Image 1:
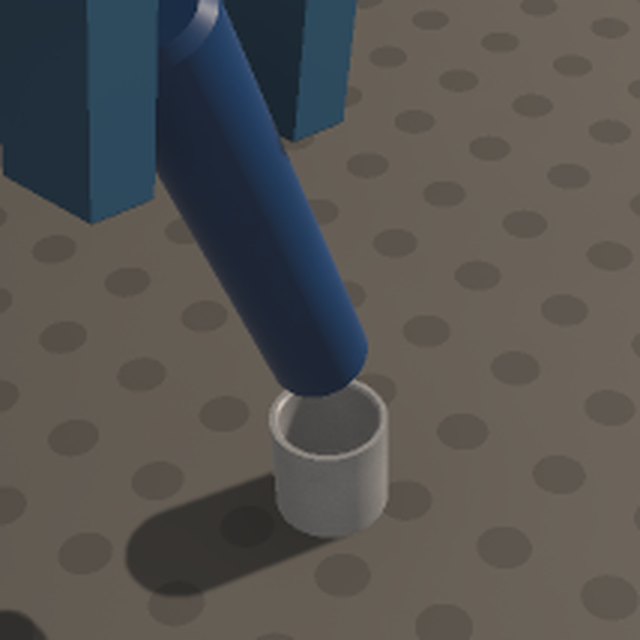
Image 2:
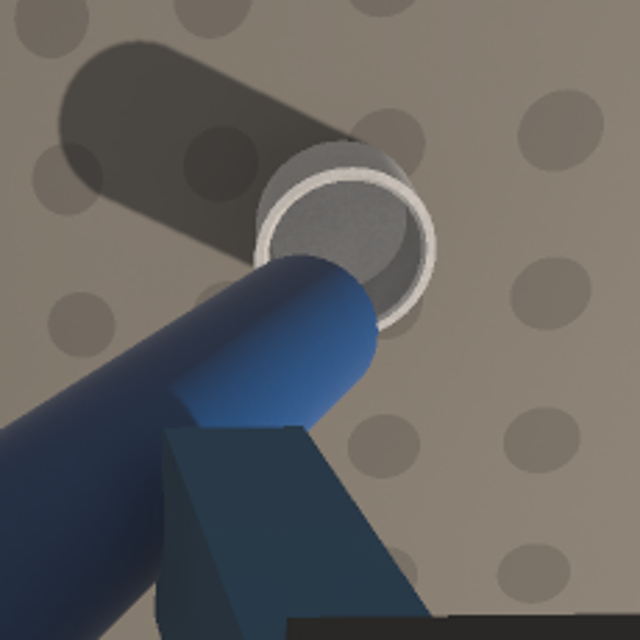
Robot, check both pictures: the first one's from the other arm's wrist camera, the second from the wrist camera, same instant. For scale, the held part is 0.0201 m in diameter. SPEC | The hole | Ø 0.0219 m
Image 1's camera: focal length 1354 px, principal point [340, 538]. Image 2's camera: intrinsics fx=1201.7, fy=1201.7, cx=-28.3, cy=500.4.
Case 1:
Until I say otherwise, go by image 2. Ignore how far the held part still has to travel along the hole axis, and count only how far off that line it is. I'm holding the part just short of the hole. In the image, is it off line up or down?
down
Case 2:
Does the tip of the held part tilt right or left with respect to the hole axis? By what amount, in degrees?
Right, 20°
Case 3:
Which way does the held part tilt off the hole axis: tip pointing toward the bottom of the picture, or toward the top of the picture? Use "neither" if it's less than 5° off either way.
neither
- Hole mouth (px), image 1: [328, 416]
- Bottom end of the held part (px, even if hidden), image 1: [321, 358]
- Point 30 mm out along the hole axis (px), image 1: [323, 312]
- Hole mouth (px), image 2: [343, 256]
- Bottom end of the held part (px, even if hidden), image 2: [306, 326]
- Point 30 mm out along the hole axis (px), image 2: [357, 311]
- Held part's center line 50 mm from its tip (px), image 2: [142, 456]
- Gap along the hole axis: 23.9 mm
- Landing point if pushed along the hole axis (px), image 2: [301, 281]
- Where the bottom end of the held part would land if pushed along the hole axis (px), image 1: [325, 440]
